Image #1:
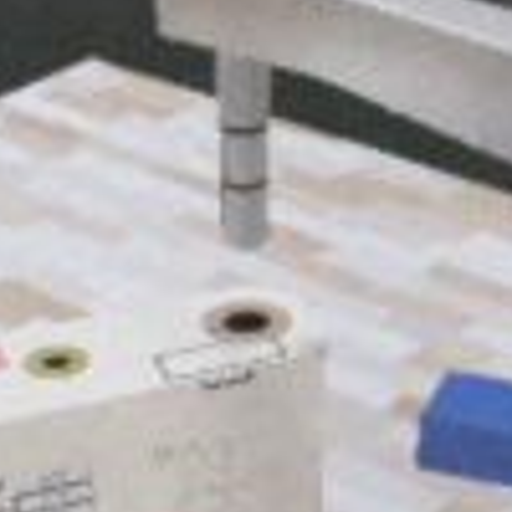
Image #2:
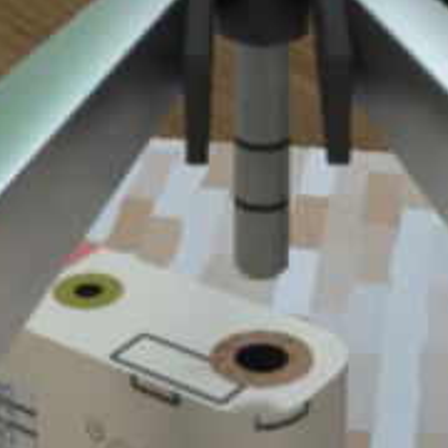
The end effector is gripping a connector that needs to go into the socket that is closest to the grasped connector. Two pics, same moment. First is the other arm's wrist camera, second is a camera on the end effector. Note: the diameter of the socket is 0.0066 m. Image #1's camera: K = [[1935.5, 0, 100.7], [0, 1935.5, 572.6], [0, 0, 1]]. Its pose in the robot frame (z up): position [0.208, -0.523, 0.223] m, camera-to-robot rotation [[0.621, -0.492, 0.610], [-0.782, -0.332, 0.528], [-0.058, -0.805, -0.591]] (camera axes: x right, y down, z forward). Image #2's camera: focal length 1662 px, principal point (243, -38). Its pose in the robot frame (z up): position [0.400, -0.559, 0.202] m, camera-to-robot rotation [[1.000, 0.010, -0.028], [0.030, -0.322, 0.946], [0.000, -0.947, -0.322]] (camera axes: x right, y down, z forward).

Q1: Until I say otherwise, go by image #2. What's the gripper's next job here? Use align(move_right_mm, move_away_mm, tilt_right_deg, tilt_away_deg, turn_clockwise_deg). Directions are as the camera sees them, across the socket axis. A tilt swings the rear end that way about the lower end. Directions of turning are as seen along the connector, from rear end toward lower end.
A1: align(0.0, 0.1, 0, 0, 0)
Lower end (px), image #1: (246, 244)
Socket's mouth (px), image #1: (246, 322)
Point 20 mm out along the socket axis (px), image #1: (244, 186)
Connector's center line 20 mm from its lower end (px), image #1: (243, 99)
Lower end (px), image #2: (261, 270)
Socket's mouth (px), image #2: (261, 358)
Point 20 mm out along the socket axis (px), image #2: (262, 206)
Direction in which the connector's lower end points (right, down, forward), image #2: [0.00, 0.95, 0.32]
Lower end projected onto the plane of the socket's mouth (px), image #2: (261, 358)
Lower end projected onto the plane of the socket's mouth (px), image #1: (247, 322)
